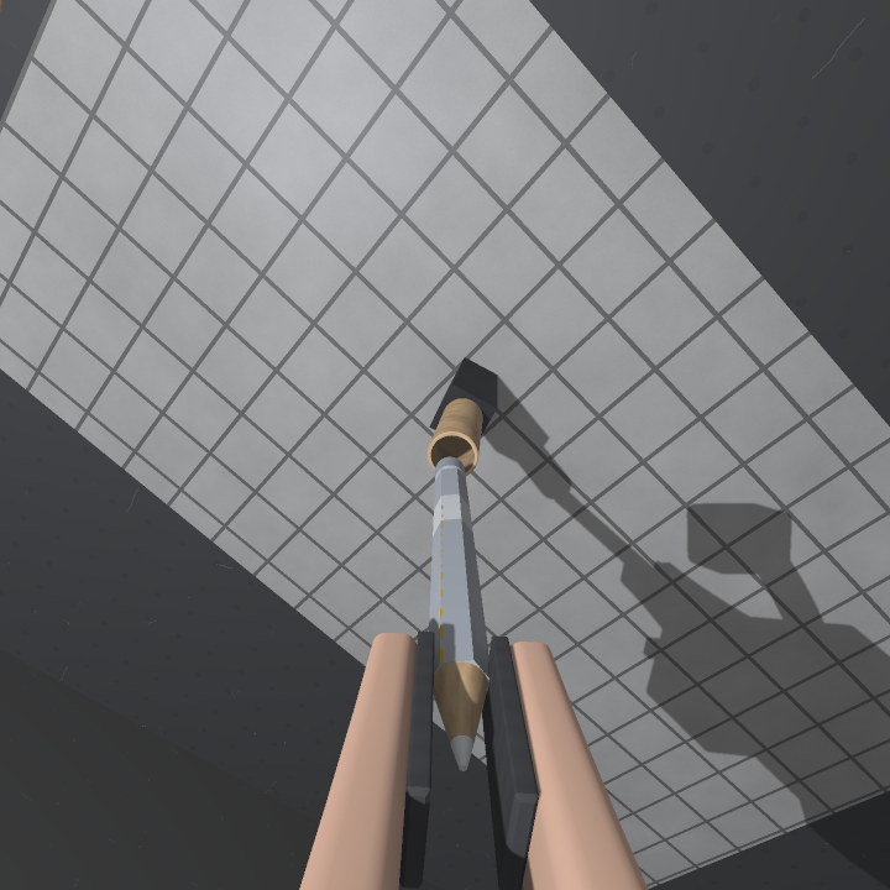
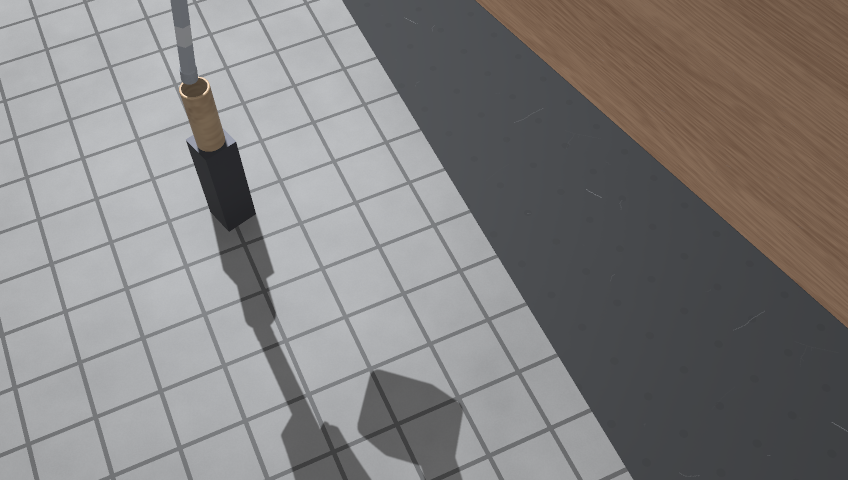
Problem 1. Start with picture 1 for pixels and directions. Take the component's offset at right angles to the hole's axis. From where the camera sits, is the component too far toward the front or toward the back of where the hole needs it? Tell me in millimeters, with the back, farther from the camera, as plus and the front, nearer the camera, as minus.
+1.5 mm
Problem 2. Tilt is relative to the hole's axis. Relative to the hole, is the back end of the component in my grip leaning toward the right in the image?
Yes
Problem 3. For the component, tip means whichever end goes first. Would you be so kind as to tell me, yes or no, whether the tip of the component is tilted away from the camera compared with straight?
Yes
